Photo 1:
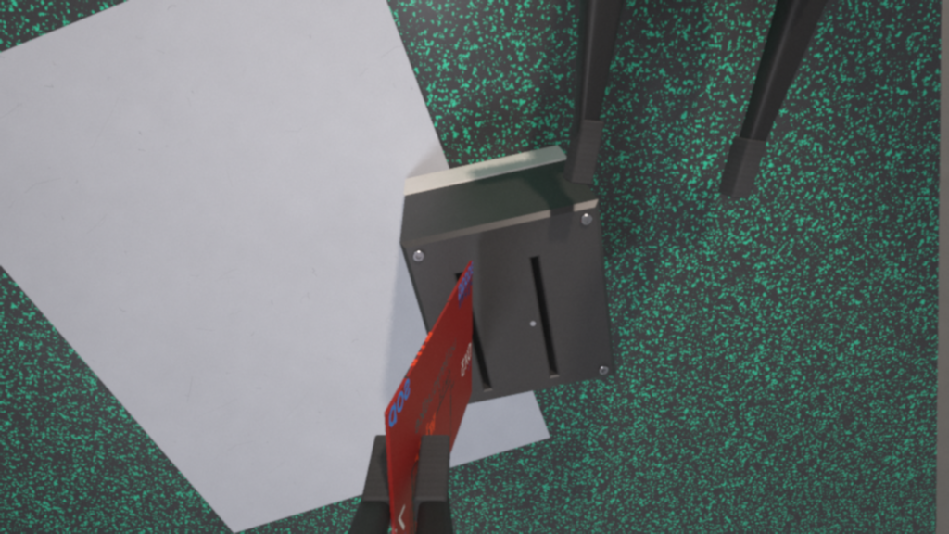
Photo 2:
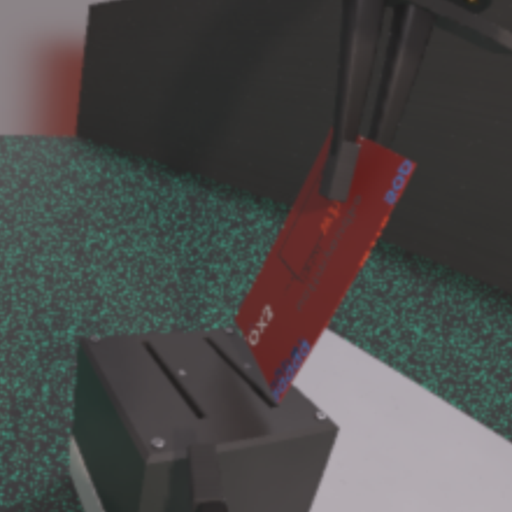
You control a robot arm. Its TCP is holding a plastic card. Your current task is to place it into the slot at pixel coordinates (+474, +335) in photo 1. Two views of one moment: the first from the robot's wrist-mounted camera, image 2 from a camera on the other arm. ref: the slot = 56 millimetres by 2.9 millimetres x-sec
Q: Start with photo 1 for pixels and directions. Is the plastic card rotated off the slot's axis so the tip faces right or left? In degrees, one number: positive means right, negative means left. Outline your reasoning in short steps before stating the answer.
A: Tip at (470, 329)
50 mm back along its center line: (435, 414)
If it were straight, that would be at (483, 431)
The difference has a component of 45.4 px left
At about 3.58 px/mm, that's 45.4 / 3.58 = 12.7 mm
Its back end leans asin(12.7 / 50) = 15° that way, so its tip points right
Answer: 15
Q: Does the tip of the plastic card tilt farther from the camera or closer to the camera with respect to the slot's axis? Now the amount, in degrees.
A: 8° farther
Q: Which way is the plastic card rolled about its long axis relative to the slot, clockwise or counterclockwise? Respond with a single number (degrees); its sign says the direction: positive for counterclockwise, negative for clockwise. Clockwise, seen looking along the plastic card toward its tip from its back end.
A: -12
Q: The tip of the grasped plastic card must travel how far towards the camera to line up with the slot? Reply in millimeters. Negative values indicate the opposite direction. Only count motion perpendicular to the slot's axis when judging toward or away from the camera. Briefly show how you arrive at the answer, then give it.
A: Photo 1: tip at (470, 329), slot at (474, 335)
Photo 2: tip at (254, 356), slot at (236, 367)
Let g be the gap along the axis, d the offset away from photo 1's camera, and s the offset to the right in photo 1
s ≈ -1.1 mm
In photo 1 it looks -2.2 mm out along the axis: 0.58 g + 0.82 d = -2.2
In photo 2 it looks 5.2 mm out along the axis: 0.89 g + 0.4 d - 0.22 s = 5.2
Solving: g = 9.9 mm, d = -9.7 mm
Answer: -9.7
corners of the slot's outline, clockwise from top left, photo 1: (455, 274), (463, 273), (491, 389), (484, 390)
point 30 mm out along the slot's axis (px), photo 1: (481, 386)
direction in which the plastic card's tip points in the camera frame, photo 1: [0.20, -0.36, 0.91]
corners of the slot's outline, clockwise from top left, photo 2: (201, 336), (207, 335), (277, 405), (270, 406)
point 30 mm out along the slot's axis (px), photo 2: (250, 295)
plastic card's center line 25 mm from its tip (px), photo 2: (287, 299)
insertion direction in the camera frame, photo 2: [-0.11, 0.94, 0.33]
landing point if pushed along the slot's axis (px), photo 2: (249, 380)
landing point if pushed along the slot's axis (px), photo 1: (469, 314)
